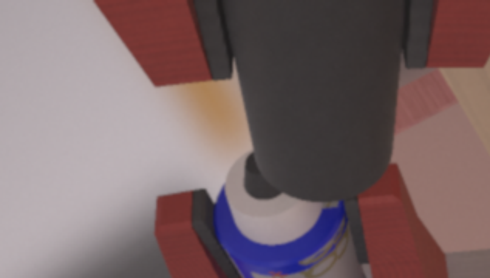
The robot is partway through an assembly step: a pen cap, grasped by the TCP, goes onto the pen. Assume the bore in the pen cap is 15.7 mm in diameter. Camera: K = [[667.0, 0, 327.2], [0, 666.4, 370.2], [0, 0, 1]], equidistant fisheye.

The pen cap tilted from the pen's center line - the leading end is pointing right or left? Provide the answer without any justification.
left
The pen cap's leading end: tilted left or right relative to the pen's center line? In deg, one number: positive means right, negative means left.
-7
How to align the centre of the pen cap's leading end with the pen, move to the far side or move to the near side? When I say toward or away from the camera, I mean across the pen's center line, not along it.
far side
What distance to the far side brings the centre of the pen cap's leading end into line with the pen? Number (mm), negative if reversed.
3.6
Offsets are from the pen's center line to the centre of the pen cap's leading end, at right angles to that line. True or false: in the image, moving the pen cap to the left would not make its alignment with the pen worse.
True
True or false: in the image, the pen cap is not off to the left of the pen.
True
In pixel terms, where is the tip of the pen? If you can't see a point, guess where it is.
(259, 161)
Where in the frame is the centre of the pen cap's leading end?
(323, 146)
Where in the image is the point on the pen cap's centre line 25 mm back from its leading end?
(315, 13)
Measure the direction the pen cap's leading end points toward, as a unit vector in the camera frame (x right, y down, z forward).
[0.03, 0.30, 0.95]
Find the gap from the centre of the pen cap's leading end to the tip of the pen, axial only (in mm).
3.4 mm
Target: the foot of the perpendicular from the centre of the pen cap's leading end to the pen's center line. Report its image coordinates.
(253, 148)
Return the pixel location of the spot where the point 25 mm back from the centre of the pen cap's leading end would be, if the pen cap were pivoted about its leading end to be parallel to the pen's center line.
(288, 17)
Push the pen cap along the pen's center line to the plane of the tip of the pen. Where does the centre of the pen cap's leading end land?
(327, 159)
